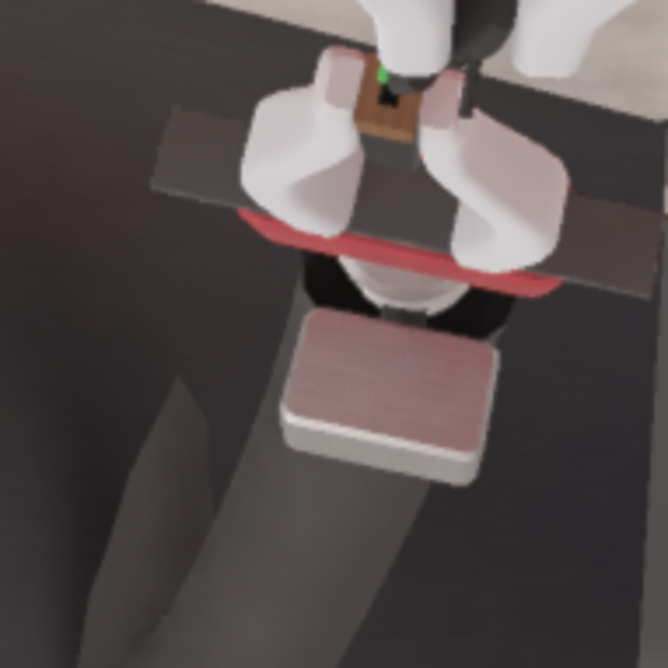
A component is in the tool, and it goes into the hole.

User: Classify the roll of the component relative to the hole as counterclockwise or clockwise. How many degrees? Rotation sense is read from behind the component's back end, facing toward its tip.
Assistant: Can't tell exactly from this view: probably between 21.0° clockwise and 9.0° counterclockwise. I'd look again from closer, or from another side.

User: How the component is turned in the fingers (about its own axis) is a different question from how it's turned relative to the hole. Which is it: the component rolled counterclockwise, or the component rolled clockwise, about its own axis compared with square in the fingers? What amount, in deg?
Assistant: Can't tell exactly from this view: probably between 19.0° clockwise and 11.0° counterclockwise. I'd look again from closer, or from another side.

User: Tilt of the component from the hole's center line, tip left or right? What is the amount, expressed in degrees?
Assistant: 15.3° left

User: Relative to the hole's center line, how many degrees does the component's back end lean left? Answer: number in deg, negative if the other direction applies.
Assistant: -15.3

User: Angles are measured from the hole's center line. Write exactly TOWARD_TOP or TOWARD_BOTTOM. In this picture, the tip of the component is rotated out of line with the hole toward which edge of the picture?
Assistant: TOWARD_TOP

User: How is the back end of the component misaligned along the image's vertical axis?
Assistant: Tilted down

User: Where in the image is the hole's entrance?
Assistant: (390, 91)

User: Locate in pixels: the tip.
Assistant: (389, 68)

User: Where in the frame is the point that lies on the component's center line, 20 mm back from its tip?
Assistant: (426, 45)

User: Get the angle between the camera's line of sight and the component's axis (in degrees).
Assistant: 15.6

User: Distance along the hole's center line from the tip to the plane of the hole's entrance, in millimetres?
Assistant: Can't tell exactly when looking along the axis: probably 3 to 24 mm. A side view would help.

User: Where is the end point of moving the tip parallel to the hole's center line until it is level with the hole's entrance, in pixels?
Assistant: (393, 98)
